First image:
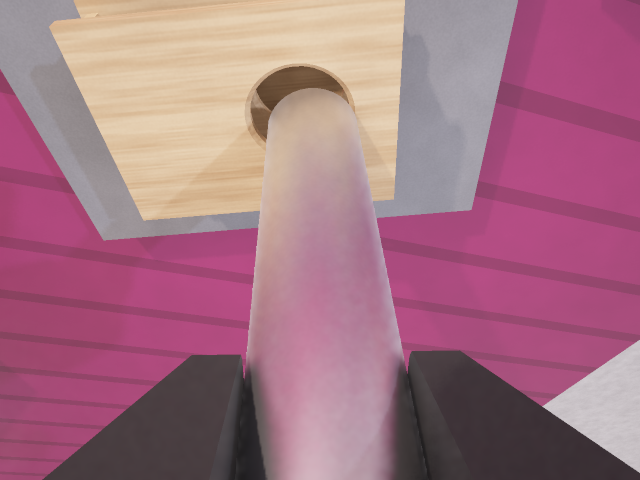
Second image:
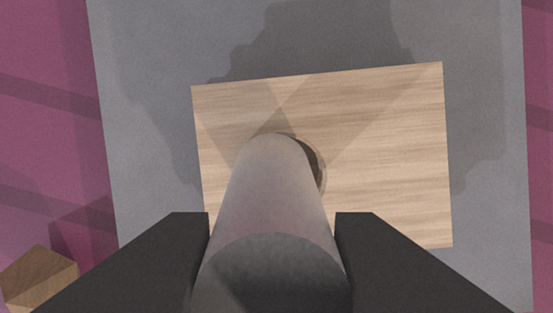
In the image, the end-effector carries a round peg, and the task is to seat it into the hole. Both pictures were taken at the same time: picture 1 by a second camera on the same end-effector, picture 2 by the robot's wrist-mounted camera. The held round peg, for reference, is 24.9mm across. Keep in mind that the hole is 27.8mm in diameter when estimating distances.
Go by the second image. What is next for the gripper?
Swing the round peg's back end 3.3° toward the top of the picture, pivoting on its tip. Move the round peg 3 mm to the right and 3 mm toward the bottom of the picture. Then slide it straight in.
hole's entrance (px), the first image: (300, 116)
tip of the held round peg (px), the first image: (312, 130)
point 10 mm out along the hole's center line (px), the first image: (300, 137)
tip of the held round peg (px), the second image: (271, 169)
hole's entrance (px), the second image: (282, 177)
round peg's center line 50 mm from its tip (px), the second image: (271, 210)
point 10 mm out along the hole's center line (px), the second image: (282, 182)
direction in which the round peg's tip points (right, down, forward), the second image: [0.00, -0.19, 0.98]
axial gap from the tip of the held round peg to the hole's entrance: 3 mm
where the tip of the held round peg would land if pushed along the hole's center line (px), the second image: (272, 168)
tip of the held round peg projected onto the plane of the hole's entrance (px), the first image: (312, 125)
